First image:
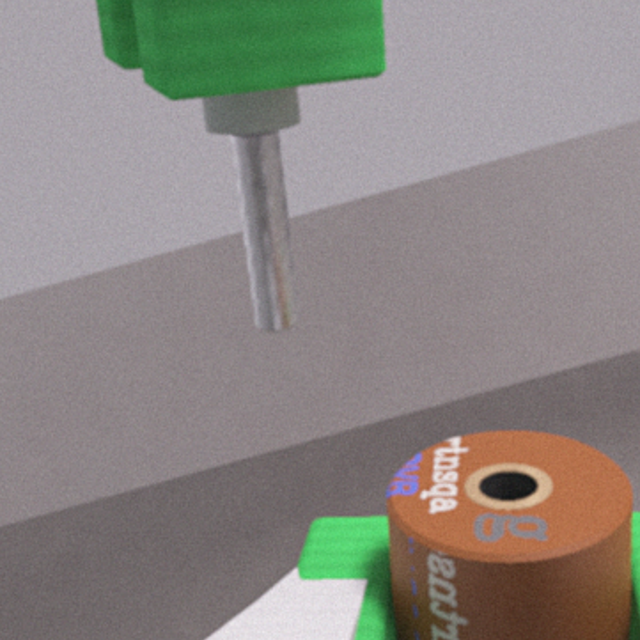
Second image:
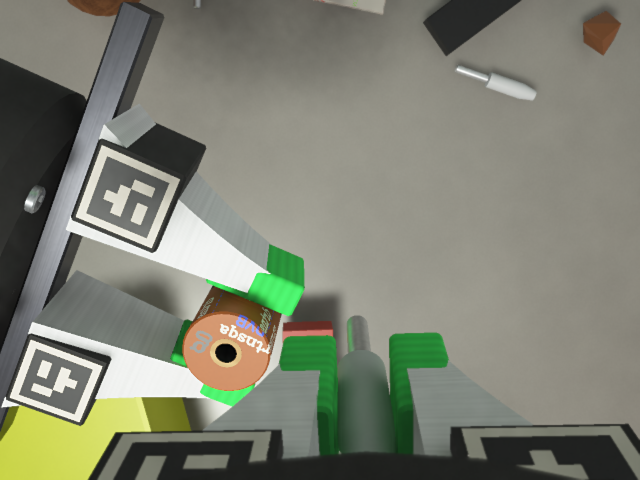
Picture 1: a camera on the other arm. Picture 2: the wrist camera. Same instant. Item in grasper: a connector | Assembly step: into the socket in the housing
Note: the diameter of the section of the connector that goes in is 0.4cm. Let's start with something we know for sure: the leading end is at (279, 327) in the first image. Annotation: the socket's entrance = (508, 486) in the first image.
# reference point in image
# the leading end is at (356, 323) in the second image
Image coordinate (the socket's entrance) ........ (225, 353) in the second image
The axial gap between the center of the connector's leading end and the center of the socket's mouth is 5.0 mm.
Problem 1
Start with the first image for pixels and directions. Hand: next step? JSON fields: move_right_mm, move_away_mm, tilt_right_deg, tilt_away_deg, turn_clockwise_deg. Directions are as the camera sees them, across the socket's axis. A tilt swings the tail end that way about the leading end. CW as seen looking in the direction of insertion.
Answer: {"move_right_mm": 17.4, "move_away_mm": -21.9, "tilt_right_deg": 1, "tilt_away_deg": -2, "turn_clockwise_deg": 0}

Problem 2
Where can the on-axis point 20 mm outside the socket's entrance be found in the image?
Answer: (501, 224)

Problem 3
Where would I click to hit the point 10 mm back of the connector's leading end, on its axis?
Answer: (265, 218)

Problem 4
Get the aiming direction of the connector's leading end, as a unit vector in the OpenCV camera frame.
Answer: [0.06, 0.93, 0.37]

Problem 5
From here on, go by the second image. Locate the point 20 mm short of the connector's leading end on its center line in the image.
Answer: (361, 378)

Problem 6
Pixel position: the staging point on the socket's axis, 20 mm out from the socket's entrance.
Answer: (203, 408)

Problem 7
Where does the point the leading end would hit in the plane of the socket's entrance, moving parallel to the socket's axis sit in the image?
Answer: (356, 312)

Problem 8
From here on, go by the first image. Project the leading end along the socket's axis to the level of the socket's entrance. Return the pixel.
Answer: (284, 378)
